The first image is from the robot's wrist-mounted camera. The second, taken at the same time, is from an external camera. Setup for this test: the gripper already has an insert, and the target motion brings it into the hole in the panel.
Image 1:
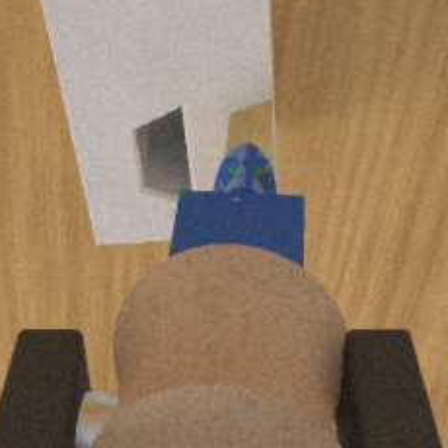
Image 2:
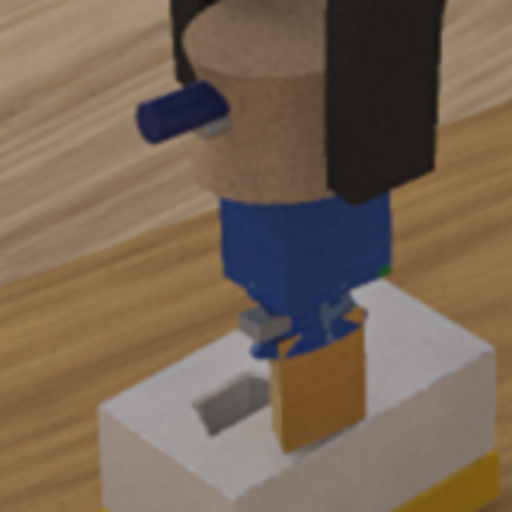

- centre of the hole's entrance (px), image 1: [163, 160]
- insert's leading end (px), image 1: [250, 142]
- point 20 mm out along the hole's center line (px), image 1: [159, 237]
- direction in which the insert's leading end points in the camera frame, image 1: [0.08, -0.72, 0.69]
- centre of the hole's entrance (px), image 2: [238, 398]
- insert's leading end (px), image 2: [312, 428]
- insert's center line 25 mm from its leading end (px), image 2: [307, 296]
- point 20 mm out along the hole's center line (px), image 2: [236, 299]
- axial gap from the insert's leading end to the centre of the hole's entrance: 0.0006 m
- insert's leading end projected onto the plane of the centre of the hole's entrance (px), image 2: [312, 431]
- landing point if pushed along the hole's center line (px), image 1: [250, 140]
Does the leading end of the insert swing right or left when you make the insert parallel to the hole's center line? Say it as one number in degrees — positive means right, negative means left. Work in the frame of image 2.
-1
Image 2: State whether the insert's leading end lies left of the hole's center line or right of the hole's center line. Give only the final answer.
right
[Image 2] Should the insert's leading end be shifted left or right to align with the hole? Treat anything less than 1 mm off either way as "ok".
left
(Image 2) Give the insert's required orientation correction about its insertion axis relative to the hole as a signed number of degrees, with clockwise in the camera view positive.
-5°
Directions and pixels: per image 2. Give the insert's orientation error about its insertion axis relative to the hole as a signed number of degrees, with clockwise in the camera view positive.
5°
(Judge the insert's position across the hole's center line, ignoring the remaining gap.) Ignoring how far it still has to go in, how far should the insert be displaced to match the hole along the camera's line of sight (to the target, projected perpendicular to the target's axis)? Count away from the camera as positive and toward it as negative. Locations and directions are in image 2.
+9.3 mm
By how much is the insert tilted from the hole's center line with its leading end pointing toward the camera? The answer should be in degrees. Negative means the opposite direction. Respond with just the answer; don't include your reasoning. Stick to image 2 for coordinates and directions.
5
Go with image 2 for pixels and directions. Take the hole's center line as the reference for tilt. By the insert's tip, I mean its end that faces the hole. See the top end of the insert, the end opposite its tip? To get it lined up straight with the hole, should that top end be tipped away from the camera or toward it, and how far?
Toward the camera, 5 degrees.
